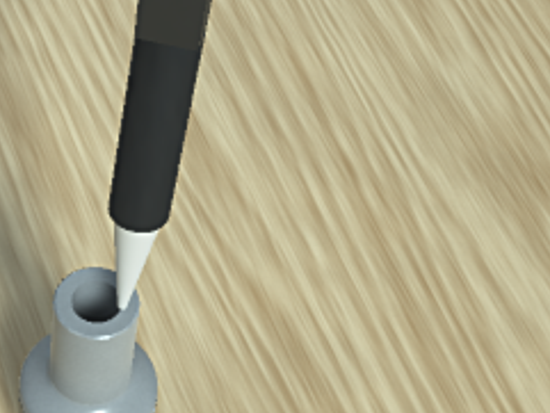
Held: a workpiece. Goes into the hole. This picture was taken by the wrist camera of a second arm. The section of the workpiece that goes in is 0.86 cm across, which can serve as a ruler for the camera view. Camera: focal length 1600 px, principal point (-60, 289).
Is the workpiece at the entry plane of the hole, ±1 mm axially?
yes
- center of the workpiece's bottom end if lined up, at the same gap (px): (96, 300)

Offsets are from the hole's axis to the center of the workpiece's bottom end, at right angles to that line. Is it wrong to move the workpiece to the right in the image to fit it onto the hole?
Yes
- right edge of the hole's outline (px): (121, 304)

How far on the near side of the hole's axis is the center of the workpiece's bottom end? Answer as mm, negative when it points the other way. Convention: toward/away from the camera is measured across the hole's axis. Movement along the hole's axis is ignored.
0
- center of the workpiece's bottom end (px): (122, 305)
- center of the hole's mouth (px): (96, 301)
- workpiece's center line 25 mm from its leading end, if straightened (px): (131, 226)

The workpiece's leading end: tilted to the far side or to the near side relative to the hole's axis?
near side

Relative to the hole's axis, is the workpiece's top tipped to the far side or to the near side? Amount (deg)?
10 degrees to the far side
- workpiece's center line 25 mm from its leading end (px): (139, 208)
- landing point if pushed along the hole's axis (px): (121, 306)

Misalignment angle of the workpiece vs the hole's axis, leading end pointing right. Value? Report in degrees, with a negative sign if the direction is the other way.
-2

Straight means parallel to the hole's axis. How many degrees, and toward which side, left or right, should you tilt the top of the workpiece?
2 degrees, left
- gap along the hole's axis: 0 mm
